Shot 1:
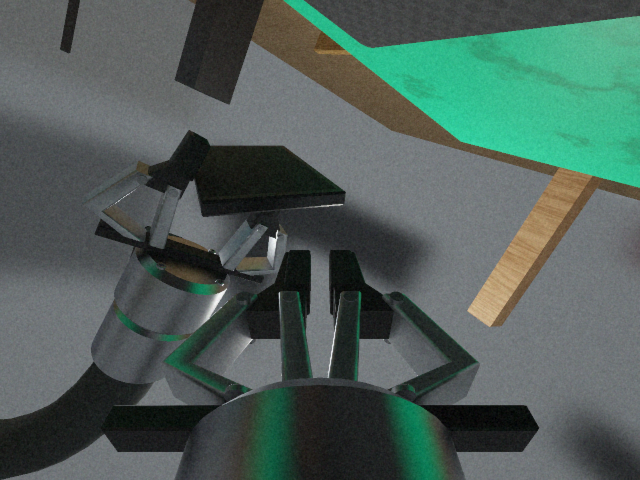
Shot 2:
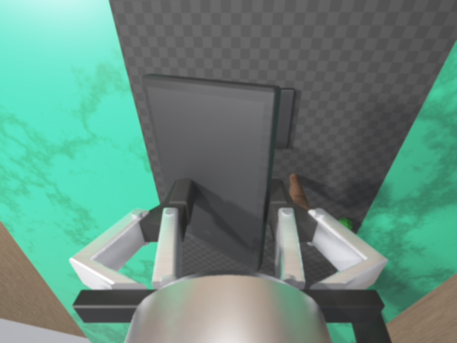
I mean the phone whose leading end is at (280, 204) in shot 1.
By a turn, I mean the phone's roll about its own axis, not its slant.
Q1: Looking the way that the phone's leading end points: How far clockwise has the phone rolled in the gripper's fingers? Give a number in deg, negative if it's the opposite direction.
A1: +31

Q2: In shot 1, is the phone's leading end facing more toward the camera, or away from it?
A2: toward
